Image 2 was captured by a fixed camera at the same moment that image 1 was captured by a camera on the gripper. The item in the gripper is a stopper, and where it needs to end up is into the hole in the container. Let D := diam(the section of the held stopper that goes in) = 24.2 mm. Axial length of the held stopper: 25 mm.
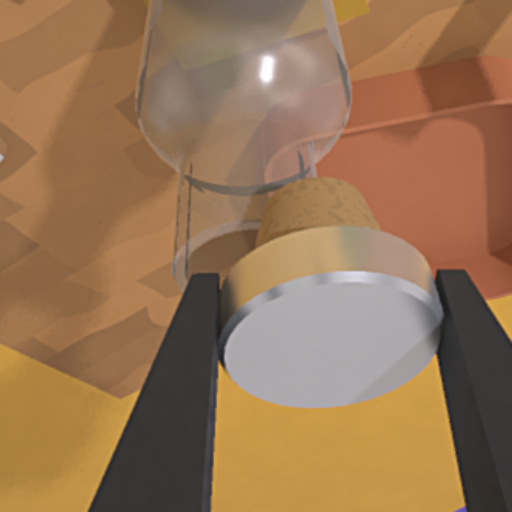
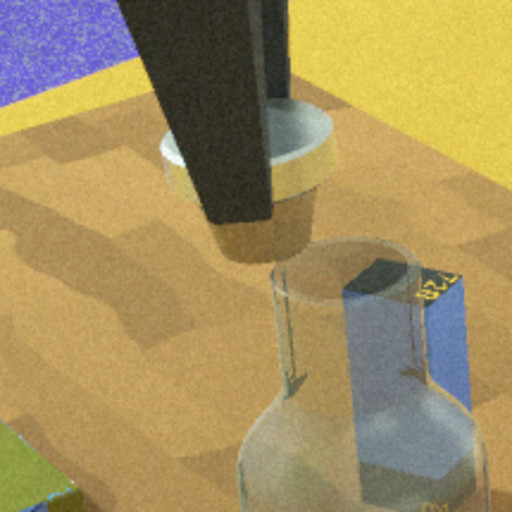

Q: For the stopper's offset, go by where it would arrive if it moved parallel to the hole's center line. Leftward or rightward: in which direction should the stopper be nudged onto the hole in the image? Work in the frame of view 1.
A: Leftward

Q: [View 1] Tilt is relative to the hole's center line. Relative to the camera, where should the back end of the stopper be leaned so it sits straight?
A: Away from the camera

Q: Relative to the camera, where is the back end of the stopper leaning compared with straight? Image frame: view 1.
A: Toward the camera

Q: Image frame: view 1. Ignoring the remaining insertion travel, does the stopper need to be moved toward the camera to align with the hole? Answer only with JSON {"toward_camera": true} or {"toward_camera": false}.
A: {"toward_camera": false}

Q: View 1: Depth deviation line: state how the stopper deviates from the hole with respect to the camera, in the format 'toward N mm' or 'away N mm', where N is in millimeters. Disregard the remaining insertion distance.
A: toward 16.2 mm

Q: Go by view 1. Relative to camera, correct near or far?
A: Far
